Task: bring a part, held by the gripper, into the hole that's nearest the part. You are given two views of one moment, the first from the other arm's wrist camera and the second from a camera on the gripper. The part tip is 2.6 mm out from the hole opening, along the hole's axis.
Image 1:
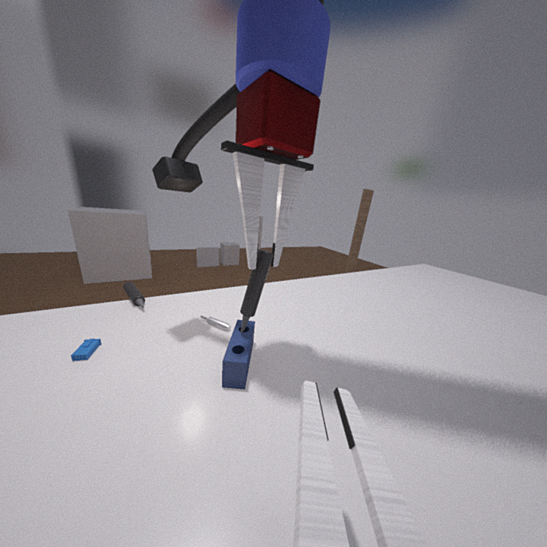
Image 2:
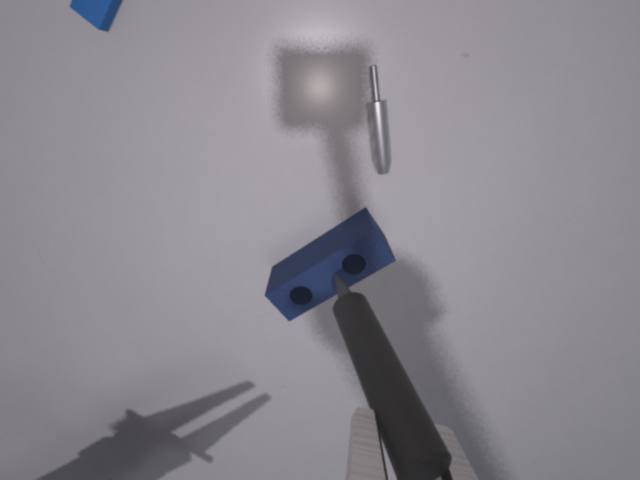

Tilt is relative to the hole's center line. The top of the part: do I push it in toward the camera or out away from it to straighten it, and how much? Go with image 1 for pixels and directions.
In toward the camera, 7 degrees
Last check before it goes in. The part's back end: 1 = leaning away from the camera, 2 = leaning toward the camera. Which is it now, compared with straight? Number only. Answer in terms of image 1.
1
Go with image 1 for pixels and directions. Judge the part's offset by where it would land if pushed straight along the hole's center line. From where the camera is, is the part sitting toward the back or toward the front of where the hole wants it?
front
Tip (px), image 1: (241, 332)
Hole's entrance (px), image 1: (243, 329)
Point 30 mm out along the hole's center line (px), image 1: (245, 308)
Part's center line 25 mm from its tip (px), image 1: (247, 314)
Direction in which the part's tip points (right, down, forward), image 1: [-0.29, 0.94, 0.18]
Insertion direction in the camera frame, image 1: [-0.10, 0.94, 0.32]
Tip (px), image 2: (335, 275)
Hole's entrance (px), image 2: (353, 264)
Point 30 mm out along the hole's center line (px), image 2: (359, 294)
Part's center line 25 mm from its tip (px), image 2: (349, 304)
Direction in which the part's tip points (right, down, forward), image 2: [-0.23, -0.49, 0.84]
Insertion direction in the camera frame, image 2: [0.00, -0.43, 0.90]
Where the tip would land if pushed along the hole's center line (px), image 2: (335, 273)
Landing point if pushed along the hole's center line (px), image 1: (241, 334)
